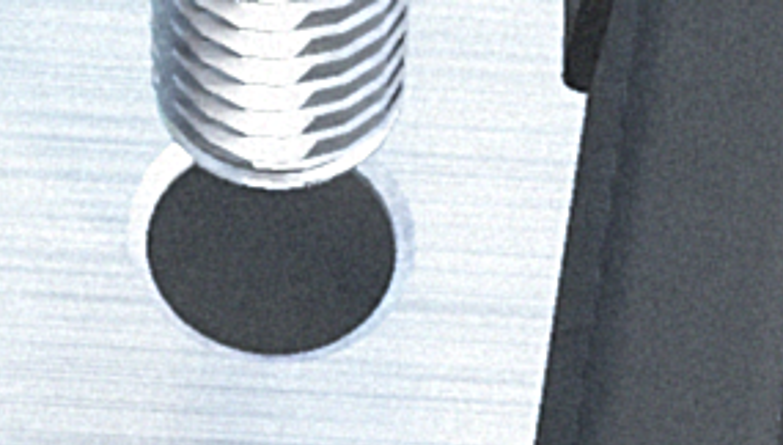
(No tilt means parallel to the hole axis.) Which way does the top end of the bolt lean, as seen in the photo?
Left

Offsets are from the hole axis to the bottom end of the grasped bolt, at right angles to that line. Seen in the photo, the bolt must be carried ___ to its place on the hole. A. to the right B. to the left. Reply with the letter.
A

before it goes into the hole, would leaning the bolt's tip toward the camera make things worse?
yes
